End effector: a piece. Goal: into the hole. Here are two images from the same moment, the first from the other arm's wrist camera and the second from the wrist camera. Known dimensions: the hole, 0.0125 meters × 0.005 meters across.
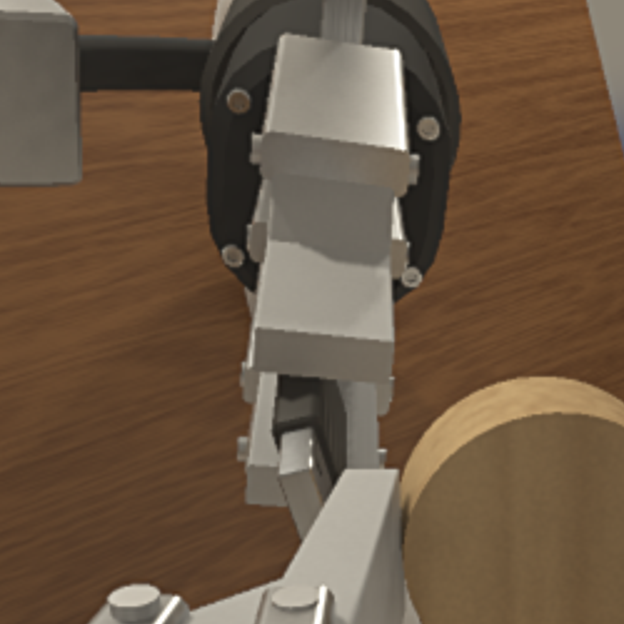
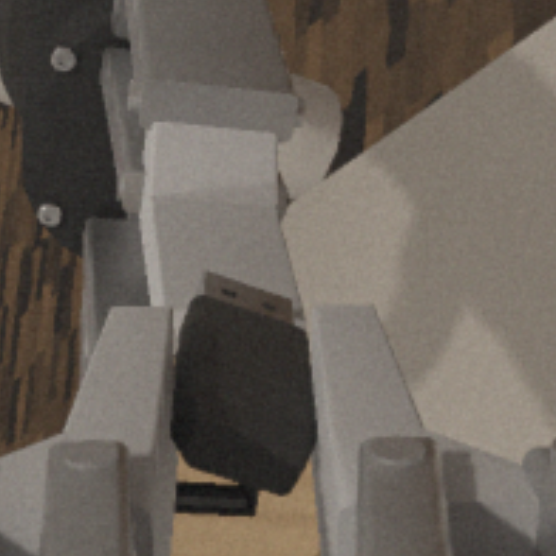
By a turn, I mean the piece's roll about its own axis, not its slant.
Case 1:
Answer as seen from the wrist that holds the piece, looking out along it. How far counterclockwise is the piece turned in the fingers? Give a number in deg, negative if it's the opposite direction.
-20
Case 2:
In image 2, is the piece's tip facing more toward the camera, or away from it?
away
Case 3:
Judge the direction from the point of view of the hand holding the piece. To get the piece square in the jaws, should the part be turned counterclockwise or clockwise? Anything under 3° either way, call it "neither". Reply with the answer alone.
counterclockwise
